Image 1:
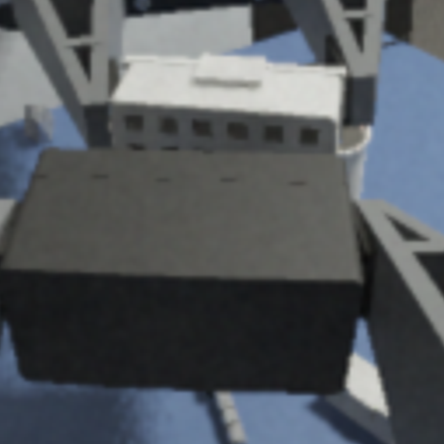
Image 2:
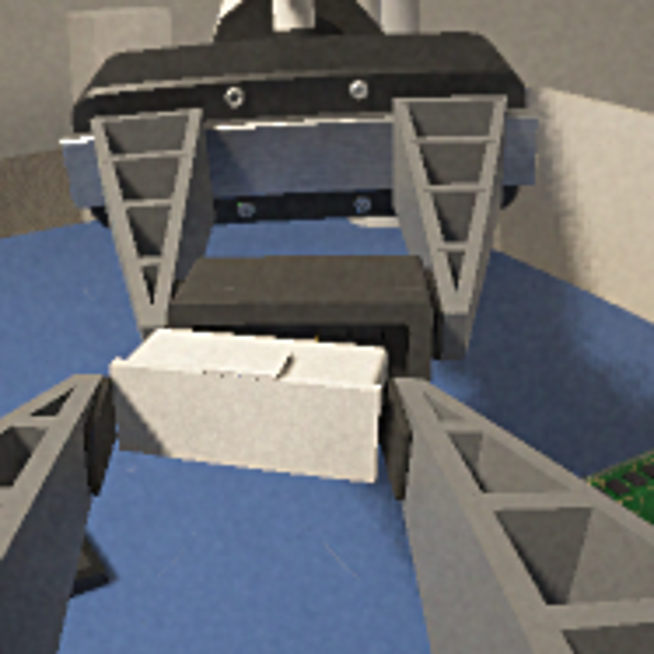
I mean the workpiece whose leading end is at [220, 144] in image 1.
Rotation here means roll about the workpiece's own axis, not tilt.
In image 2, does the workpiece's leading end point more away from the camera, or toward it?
away
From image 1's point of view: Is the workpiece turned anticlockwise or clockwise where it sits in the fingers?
clockwise
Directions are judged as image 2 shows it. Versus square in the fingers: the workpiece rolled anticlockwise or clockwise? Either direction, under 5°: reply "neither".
neither
